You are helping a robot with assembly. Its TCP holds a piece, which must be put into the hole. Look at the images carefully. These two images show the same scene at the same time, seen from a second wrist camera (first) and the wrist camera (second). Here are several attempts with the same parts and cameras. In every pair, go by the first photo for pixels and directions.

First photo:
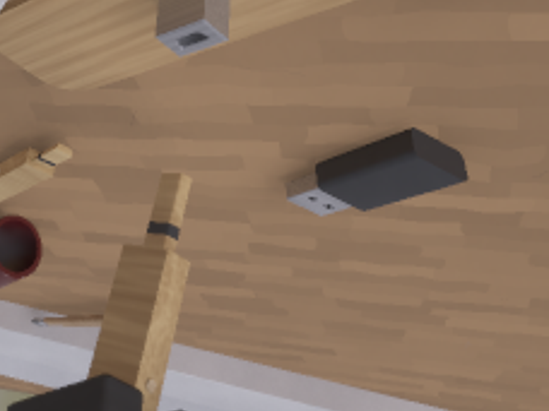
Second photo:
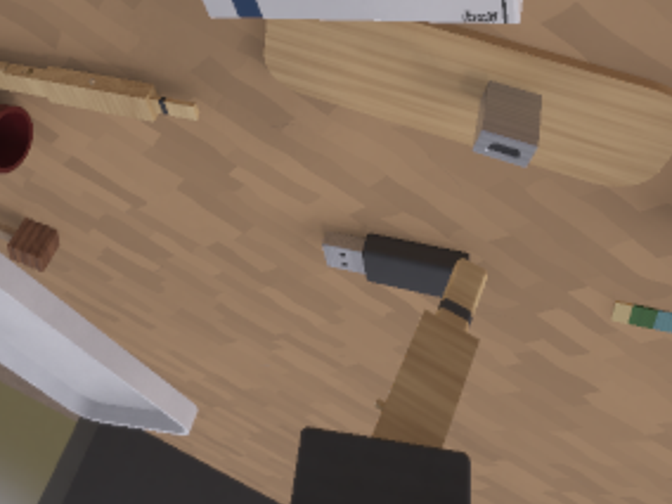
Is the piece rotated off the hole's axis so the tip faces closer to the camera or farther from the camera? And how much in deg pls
Closer, 6°

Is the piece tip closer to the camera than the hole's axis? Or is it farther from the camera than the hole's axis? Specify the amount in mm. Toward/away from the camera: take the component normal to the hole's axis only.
Farther, 2.5 mm

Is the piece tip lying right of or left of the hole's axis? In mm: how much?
Left, 1.2 mm

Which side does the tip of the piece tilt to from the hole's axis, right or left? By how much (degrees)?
Right, 10°
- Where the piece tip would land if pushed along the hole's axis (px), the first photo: [184, 47]
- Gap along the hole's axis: 23.8 mm

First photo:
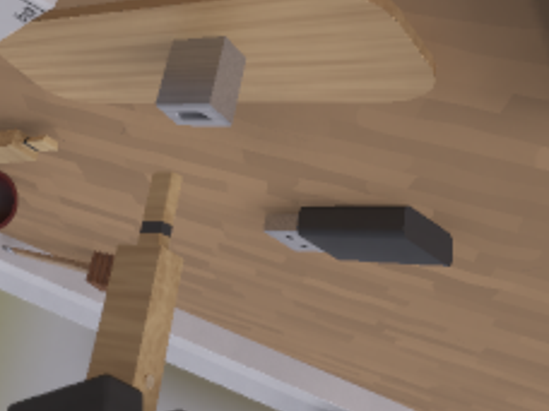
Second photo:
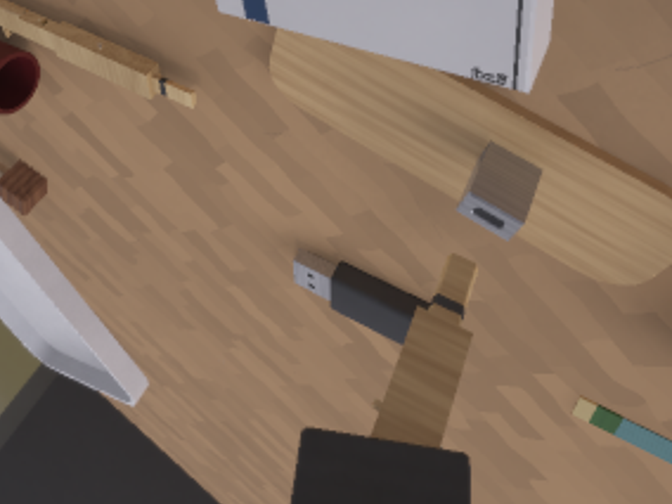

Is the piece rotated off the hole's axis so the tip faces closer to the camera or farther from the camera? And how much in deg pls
Farther, 2°

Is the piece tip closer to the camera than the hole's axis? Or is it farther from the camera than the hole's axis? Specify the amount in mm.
Farther, 0.1 mm

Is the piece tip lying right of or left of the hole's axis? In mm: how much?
Left, 1.8 mm

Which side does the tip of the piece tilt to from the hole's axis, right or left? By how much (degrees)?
Left, 2°
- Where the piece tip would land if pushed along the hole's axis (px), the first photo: [181, 113]
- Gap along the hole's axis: 10.5 mm
